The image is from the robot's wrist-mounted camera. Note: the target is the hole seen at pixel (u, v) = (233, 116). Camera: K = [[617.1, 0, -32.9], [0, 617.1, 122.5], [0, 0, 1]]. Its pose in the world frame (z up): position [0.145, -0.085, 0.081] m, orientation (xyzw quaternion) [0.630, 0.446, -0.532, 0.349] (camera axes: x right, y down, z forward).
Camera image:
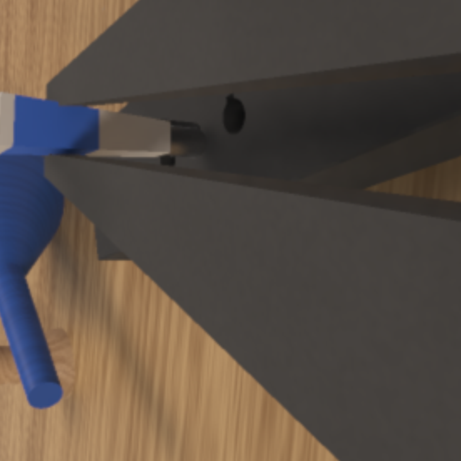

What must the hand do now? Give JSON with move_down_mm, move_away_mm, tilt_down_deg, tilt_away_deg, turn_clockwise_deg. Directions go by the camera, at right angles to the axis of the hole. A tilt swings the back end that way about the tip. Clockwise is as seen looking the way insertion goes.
{"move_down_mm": -5.0, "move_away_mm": -8.3, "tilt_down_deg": 3, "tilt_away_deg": -1, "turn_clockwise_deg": -10}

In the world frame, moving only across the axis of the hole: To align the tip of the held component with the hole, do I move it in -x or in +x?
-x

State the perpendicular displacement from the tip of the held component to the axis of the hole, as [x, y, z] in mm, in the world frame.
[-1.6, 9.6, 0.0]

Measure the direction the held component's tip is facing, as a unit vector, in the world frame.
[0.06, -0.01, -1.00]

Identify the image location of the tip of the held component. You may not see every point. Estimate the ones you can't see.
(199, 143)

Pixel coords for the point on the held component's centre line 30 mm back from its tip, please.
(44, 128)

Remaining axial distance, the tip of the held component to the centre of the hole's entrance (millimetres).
1.3 mm

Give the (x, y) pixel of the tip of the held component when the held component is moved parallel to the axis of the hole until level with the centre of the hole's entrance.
(205, 143)
